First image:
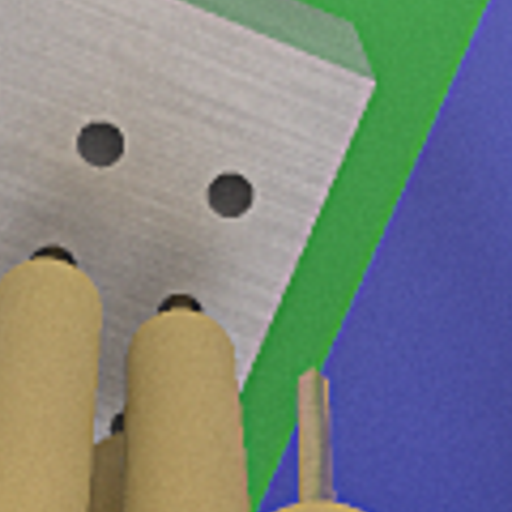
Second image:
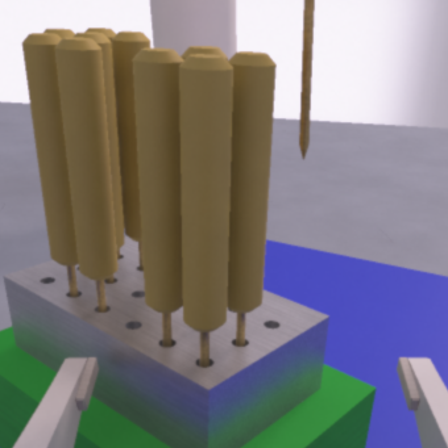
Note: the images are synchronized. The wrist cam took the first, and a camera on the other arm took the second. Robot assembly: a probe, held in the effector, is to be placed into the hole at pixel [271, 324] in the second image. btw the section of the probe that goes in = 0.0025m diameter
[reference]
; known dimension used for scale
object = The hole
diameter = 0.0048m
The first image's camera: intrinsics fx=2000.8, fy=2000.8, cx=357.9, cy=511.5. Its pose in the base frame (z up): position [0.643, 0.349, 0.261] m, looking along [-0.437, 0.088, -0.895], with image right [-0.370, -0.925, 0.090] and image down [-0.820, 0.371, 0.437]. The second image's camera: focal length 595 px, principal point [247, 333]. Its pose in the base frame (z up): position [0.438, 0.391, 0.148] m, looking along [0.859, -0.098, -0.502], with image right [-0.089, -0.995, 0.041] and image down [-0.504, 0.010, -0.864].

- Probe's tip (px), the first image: [312, 370]
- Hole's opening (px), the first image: [230, 195]
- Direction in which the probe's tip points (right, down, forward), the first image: [-0.03, -0.41, 0.91]
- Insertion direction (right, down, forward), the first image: [-0.09, -0.44, 0.90]
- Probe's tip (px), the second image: [303, 159]
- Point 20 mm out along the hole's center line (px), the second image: [276, 260]
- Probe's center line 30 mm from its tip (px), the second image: [308, 22]
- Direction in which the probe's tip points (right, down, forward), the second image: [0.01, 0.89, 0.46]
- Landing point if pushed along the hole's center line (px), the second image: [288, 327]
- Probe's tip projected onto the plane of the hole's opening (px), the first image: [280, 194]
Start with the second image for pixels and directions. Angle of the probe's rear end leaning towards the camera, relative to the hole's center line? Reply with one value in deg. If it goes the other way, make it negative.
-2
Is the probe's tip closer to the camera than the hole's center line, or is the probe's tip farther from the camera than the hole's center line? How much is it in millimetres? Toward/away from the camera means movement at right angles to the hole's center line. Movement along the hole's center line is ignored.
Closer, 1.1 mm
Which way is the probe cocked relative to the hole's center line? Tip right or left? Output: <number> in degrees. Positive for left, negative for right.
-3
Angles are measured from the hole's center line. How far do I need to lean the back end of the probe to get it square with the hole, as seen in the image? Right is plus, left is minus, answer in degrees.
3°
